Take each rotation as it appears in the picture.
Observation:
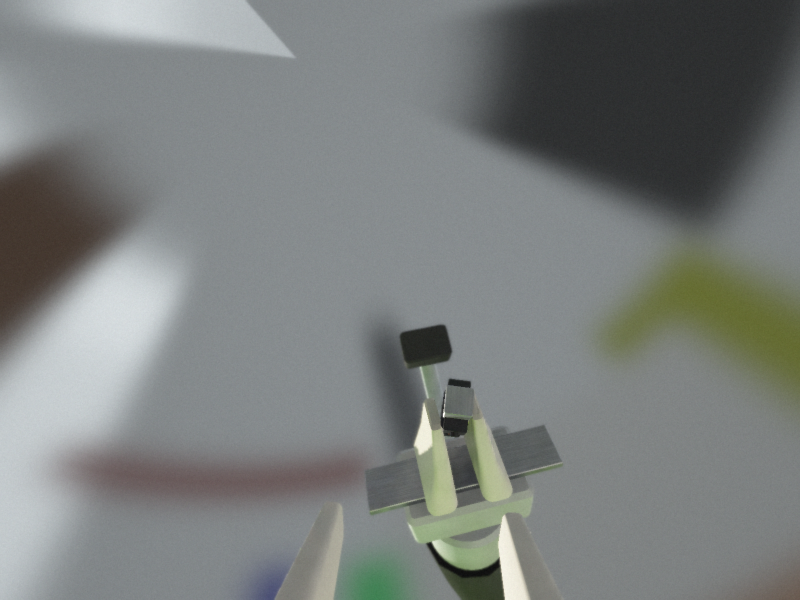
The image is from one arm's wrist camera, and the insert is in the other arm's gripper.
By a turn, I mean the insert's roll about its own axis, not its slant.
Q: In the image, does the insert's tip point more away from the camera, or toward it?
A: Toward

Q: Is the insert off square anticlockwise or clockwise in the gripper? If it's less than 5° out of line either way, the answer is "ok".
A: Clockwise
